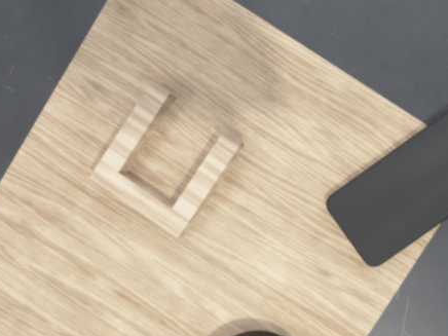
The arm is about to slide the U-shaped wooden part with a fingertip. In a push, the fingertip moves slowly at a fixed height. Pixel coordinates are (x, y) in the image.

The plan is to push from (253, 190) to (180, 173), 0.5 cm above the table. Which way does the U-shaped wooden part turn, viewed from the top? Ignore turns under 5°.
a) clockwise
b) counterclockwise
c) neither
c
